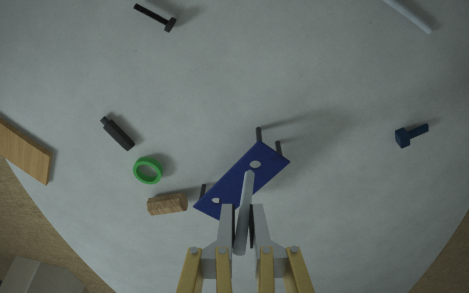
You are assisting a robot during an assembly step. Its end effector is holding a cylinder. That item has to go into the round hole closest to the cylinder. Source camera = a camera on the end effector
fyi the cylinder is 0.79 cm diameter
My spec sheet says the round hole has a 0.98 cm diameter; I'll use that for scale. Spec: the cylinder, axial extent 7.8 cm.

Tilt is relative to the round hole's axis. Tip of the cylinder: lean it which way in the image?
Left
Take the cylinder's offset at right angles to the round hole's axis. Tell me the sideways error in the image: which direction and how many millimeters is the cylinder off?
Left, 4 mm
